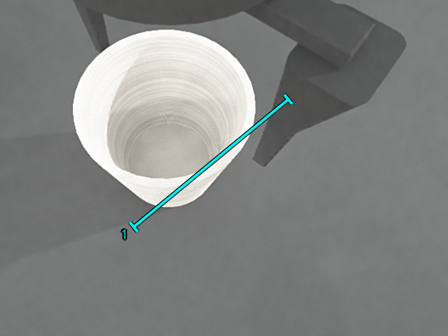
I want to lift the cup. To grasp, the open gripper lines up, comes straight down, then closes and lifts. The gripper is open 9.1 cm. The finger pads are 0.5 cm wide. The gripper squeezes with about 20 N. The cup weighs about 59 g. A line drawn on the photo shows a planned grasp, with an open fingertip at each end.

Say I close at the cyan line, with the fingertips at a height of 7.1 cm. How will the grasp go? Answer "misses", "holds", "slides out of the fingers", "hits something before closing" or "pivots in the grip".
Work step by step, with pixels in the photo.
Open fingertips: (133, 226) and (288, 99)
Way in: clear.
The fingers overlap it by 0.4 cm from their tips.
They meet a corner or a slope.
That's too steep for friction to hold.
Answer: slides out of the fingers
